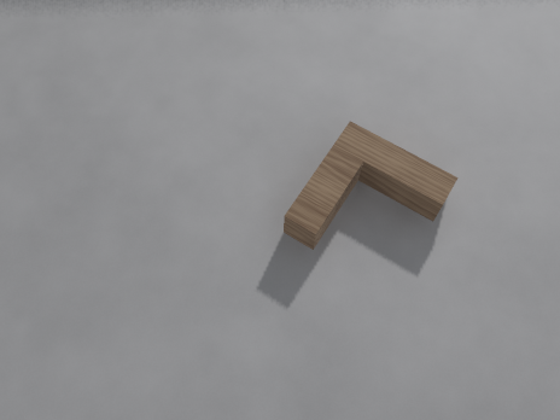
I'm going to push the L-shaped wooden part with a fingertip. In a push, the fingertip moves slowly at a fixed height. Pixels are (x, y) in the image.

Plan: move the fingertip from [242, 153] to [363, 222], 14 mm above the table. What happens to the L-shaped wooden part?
It slides, and turns counterclockwise by about 45° (seen from above).

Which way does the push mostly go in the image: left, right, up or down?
right
